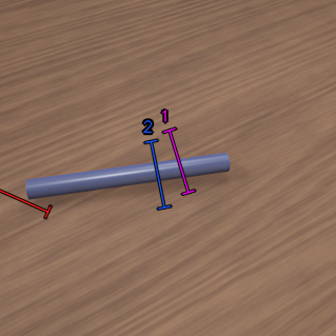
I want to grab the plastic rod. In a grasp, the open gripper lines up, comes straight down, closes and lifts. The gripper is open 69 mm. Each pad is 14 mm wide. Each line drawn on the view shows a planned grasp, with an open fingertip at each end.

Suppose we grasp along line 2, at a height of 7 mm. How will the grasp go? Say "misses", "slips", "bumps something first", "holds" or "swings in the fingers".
holds
